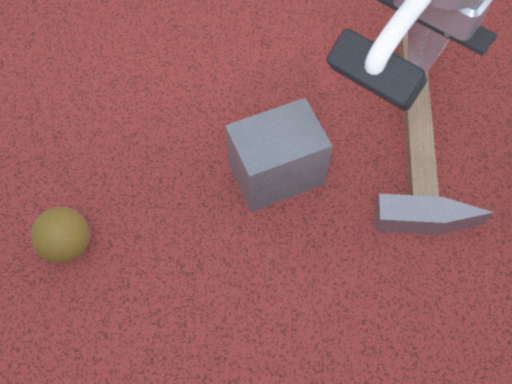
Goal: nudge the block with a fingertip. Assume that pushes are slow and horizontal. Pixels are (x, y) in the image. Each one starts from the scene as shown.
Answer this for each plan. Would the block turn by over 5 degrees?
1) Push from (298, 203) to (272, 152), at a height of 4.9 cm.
Yes
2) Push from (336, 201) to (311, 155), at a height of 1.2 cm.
Yes
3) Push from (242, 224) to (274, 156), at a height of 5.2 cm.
Yes
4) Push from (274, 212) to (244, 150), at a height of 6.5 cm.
Yes
